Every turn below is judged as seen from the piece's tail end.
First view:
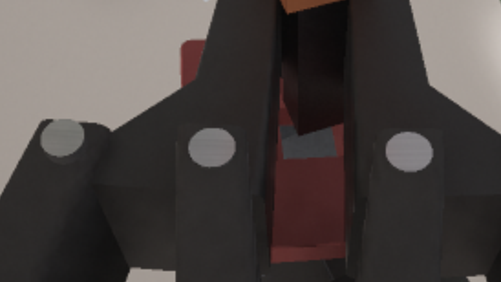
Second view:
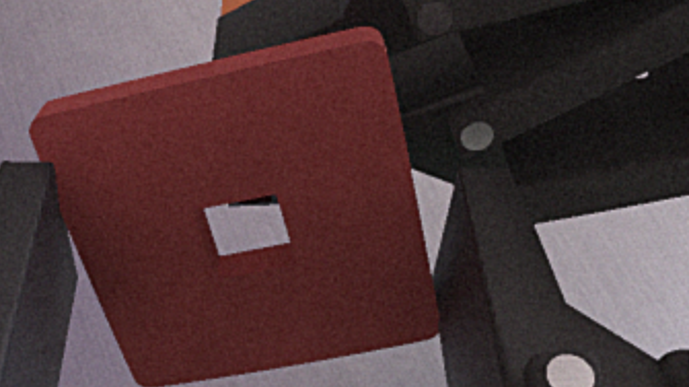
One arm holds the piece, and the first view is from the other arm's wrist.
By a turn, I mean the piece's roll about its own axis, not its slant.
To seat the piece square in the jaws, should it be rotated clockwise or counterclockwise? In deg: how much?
15 deg clockwise
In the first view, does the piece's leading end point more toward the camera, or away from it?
Toward
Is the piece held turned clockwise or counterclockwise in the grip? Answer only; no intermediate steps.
Counterclockwise
